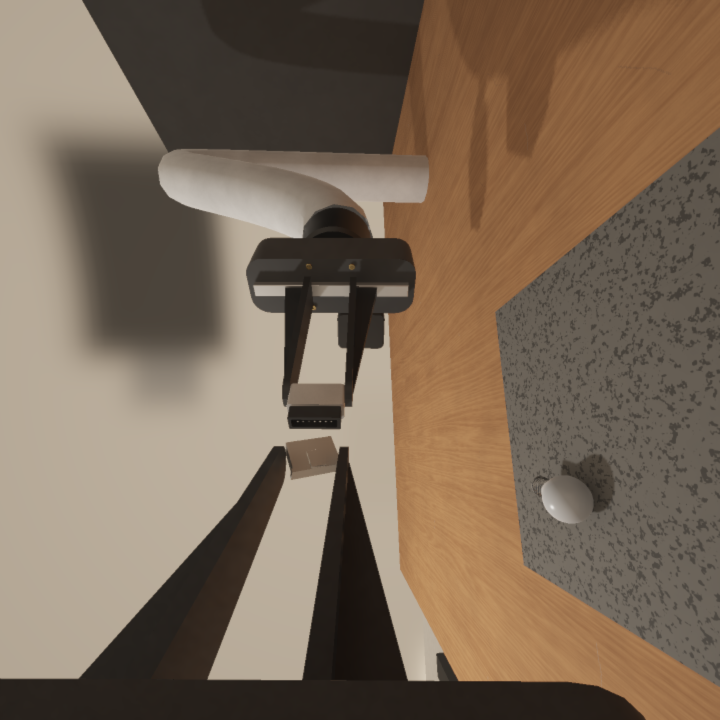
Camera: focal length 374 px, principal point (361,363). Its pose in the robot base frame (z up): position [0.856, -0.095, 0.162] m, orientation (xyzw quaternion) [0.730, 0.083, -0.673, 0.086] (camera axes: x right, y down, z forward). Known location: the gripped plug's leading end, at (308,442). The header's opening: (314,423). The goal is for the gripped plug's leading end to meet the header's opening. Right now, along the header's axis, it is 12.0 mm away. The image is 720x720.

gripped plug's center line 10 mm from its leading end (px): (313,458)
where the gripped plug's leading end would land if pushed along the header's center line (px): (310,423)

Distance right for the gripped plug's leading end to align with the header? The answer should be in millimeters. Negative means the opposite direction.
+2

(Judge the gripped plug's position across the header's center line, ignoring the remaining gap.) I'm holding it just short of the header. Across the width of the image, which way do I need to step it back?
To the right.

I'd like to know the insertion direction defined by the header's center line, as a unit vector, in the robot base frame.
[-0.88, 0.46, -0.07]

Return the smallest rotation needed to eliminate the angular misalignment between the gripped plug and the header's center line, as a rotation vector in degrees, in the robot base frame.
[-10, -19, 0]

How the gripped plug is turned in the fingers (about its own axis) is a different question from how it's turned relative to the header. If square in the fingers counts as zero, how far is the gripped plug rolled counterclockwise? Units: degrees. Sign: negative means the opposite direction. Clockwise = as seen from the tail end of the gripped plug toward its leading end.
-14

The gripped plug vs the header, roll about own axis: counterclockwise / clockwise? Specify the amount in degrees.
14° clockwise

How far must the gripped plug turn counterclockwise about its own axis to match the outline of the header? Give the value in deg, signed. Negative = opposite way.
+14

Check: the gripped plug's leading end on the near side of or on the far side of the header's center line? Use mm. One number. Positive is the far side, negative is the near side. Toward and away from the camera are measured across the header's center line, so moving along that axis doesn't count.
0

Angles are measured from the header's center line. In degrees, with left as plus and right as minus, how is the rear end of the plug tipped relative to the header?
-21°

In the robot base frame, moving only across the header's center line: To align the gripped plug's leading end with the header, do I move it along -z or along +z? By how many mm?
2 mm -z
